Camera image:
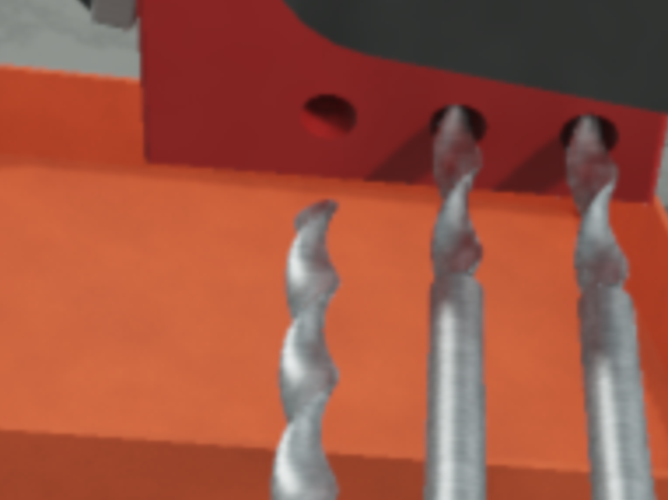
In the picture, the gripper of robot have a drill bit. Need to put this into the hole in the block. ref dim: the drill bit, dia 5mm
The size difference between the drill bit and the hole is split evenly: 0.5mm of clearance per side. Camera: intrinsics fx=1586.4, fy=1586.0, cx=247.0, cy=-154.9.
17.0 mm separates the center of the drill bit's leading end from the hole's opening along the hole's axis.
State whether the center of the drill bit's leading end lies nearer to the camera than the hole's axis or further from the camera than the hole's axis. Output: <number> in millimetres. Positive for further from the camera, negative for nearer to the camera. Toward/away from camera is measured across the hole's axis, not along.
-3
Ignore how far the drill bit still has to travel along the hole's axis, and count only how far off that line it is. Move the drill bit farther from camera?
Yes
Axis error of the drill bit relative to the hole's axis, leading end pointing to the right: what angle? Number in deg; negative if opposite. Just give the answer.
-2.3
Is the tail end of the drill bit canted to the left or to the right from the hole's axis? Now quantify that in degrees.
right, 2.3°
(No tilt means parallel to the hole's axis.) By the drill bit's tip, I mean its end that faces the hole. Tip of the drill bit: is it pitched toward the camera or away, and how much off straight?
Away, 11.3°
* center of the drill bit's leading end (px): x=315, y=213
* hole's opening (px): x=328, y=116
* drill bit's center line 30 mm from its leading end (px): x=306, y=437
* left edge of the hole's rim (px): x=300, y=112
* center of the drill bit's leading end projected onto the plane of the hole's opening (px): x=329, y=95
